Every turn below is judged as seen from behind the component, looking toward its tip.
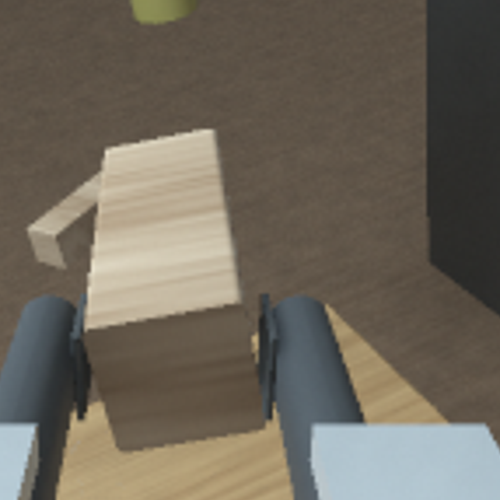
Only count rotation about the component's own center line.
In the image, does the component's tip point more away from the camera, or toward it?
Away
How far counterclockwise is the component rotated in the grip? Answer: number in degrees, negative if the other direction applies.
+11
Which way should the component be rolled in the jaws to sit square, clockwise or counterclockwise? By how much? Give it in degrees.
Clockwise, 11°
